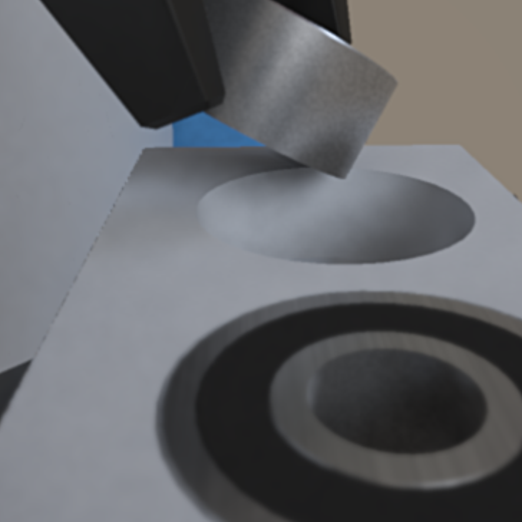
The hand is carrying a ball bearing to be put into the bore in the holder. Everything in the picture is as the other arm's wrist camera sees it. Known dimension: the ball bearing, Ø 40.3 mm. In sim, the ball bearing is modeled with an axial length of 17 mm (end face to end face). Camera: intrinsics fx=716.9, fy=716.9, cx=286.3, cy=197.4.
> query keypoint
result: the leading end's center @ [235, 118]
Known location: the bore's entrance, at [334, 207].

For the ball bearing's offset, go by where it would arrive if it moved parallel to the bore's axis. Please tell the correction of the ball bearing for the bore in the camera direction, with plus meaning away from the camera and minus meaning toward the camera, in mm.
-13.6 mm
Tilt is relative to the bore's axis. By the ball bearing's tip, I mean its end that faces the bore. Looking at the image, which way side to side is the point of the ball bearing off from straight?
Left
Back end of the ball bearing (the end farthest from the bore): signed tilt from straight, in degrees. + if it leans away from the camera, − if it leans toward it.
11°
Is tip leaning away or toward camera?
toward
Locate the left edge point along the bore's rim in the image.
[196, 206]
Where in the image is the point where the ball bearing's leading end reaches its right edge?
[345, 177]
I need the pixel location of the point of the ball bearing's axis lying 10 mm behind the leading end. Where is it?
[265, 63]
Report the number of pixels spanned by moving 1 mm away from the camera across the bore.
2.4
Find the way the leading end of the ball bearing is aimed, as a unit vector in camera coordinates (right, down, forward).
[-0.47, 0.87, 0.13]
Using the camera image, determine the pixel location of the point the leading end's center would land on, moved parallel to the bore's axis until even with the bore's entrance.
[237, 178]
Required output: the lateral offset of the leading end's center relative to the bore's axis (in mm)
20.4
